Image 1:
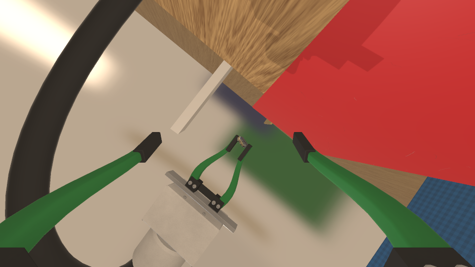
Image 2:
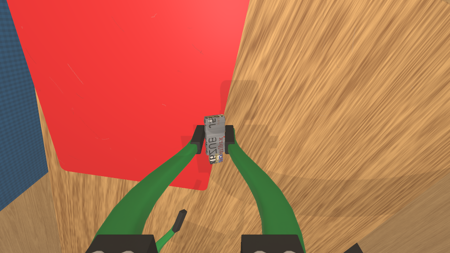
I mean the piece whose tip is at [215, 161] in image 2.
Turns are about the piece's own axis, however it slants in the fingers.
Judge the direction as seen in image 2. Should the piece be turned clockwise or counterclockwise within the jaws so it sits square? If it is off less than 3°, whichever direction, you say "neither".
Clockwise

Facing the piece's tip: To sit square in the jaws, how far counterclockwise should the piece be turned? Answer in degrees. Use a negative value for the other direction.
+20.0

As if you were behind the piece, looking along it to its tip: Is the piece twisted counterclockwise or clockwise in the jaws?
Counterclockwise
